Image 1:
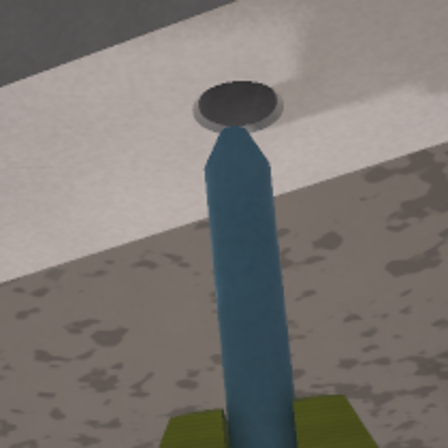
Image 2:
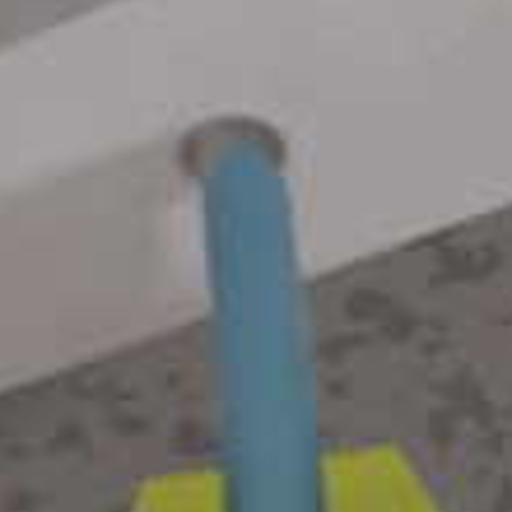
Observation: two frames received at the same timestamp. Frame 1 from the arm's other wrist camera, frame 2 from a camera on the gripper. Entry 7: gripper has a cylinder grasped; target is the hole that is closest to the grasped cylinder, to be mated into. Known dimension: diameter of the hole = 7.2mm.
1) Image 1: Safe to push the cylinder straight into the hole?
No. Shift the cylinder 0.7 mm right and 1.6 mm closer to the camera. Then push it straight in.
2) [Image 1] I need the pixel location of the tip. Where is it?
(233,134)
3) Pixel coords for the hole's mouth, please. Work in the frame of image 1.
(238,108)
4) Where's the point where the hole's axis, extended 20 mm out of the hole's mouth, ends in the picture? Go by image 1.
(261,308)
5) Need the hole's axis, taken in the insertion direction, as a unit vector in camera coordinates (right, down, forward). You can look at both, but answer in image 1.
[-0.13, -0.95, 0.28]
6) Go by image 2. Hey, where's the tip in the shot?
(241,158)
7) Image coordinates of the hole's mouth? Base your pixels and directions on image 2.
(232,160)
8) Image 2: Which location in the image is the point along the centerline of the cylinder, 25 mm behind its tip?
(273,454)
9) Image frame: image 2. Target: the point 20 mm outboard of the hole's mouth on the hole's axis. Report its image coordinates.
(252,391)
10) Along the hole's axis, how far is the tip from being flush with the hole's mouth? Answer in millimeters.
1.5 mm
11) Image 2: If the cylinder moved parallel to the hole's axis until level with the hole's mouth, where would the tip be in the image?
(240,142)
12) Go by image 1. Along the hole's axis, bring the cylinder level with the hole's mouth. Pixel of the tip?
(232,119)
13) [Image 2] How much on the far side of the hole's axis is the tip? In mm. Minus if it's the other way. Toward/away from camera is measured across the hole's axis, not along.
-1.7
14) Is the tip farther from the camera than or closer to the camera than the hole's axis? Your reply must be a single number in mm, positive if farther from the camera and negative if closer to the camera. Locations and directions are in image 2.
-1.7
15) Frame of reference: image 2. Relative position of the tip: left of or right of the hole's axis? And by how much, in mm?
Right, 0.6 mm
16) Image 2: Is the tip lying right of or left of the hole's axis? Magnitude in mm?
Right, 0.6 mm
